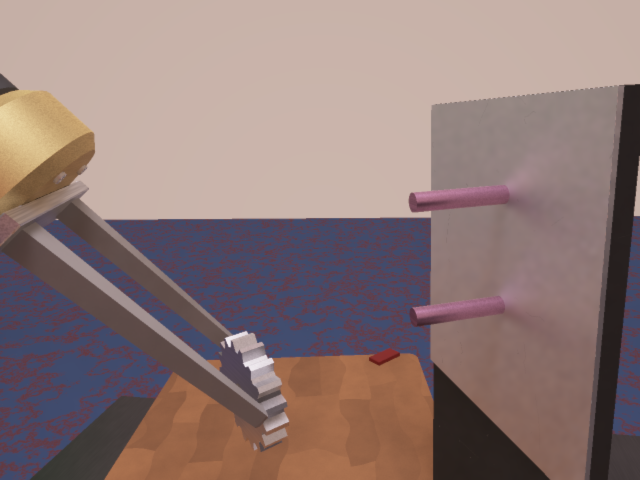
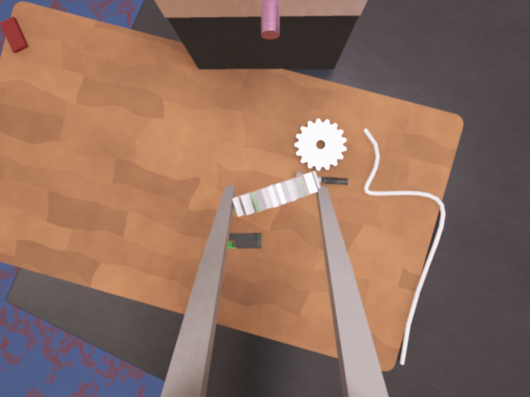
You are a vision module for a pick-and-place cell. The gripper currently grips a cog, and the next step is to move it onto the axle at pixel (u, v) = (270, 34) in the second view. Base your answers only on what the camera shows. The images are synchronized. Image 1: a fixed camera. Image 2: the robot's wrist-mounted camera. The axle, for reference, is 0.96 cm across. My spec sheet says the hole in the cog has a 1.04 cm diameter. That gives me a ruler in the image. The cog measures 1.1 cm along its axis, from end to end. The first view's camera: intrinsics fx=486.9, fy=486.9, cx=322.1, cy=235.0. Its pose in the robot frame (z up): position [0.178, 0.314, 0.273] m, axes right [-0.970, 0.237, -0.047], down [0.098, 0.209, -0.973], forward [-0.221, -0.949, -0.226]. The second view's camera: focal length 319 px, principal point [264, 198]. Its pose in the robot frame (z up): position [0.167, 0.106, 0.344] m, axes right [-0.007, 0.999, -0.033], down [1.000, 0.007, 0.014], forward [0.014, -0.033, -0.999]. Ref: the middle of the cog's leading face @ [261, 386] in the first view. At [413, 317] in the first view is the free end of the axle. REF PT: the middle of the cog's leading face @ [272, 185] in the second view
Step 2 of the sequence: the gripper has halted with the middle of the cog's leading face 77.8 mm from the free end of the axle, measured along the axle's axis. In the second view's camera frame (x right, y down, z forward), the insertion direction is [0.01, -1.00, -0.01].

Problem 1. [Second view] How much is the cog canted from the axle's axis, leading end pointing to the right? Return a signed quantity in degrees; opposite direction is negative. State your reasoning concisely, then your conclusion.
Leading end at [272, 185]
10 mm back along its center line: [277, 200]
If it were straight, that would be at [272, 201]
The difference has a component of 5.3 px to the right
At about 1.67 px/mm, that's 5.3 / 1.67 = 3.2 mm
Its back end leans asin(3.2 / 10) = 19° that way, so its leading end points to the left
So: -19

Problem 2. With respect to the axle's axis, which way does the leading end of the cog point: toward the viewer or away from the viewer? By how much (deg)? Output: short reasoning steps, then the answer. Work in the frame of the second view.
If it were straight, the cog would be seen about 88° from end-on
It's seen about 91° from end-on
Its back end leans 91 - 88 = 3° away from the viewer, so its leading end points toward the viewer
So: Toward, 3 deg

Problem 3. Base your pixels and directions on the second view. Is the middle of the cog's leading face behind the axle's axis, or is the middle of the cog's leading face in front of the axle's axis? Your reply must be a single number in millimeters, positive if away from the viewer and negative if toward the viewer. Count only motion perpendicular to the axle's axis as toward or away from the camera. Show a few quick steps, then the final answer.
The second view: leading end at [272, 185], axle at [270, 34]
The first view: leading end at [261, 386], axle at [413, 317]
Let g be the gap along the axis, d the offset away from the second view's camera, and s the offset to the right in the second view
s ≈ 1.8 mm
In the second view it looks 79.8 mm out along the axis: 0.9 g + 0.44 d = 79.8
In the first view it looks 21.3 mm across the axis (down is positive): 0.9 d + 0.43 s = 21.3
Solving: g = 77.5 mm, d = 22.8 mm
So: +22.8

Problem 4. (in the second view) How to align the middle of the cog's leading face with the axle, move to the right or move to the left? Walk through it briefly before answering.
Leading end at [272, 185], axle at [270, 34]
Gap along the axis ≈ 77.8 mm
Pushed straight on, it lands at [273, 54]
Its miss has a component of 3.2 px to the right
Scale that way ≈ 1.79 px/mm
Offset = 3.2 / 1.79 = 1.8 mm
So: Left
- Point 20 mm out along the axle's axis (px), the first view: [375, 323]
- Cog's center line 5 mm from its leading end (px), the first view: [251, 389]
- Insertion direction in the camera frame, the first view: [0.97, -0.10, 0.22]
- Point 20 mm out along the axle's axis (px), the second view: [269, 73]
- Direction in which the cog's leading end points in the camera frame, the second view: [-0.31, -0.95, -0.05]
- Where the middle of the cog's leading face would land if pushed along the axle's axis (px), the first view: [414, 360]

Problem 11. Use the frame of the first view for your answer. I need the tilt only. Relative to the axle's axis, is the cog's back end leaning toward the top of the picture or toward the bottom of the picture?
Down

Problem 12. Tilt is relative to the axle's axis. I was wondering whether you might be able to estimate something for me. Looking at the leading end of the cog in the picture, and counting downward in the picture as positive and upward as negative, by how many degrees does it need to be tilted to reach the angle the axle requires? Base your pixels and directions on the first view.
+11°

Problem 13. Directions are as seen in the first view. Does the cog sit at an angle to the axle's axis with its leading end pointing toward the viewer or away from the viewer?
Away

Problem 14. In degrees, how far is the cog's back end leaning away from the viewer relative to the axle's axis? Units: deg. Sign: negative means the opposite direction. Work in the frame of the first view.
-15
